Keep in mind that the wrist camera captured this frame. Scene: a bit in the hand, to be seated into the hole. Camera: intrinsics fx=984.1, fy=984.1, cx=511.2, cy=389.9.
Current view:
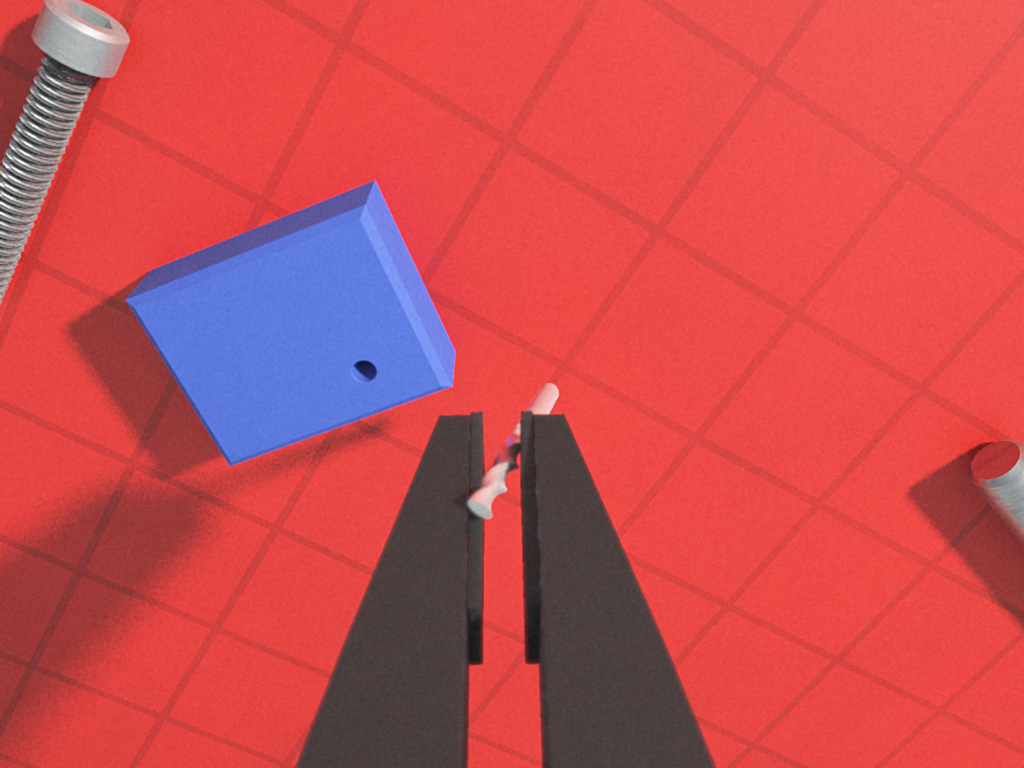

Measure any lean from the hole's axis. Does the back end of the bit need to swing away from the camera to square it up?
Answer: Yes
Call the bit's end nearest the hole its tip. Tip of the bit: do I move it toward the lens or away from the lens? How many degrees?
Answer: Toward the lens, 11.5°
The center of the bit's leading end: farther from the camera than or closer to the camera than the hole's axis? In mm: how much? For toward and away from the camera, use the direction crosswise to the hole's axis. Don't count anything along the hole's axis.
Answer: Closer, 3.8 mm
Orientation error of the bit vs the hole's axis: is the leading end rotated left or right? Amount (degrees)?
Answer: Right, 12.8°
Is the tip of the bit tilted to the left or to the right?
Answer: The tip is tilted to the right.
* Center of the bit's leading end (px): (549, 392)
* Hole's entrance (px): (364, 371)
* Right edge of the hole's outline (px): (376, 372)
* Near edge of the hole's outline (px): (364, 360)
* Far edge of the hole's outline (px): (363, 382)
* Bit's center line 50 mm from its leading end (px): (480, 509)
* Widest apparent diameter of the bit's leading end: 20 px
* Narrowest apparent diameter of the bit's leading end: 19 px
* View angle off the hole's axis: 27.8°
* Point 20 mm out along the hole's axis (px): (348, 431)
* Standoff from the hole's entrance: 9.1 mm
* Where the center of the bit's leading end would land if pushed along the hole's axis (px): (546, 366)
